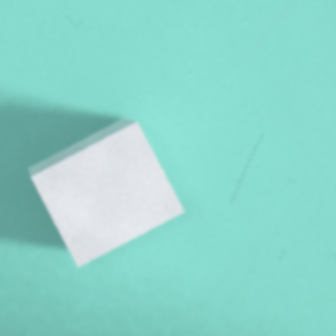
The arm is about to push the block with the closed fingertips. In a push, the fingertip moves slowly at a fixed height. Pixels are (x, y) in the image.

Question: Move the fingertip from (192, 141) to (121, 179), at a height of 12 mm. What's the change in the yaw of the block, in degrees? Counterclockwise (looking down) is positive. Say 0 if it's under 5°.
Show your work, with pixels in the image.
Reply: In the image, it goes mostly left.
The center of mass is at (102, 188).
The push's line passes through the center of mass.
Pushing left, through the center of mass, slides it with almost no turn.
Answer: 0
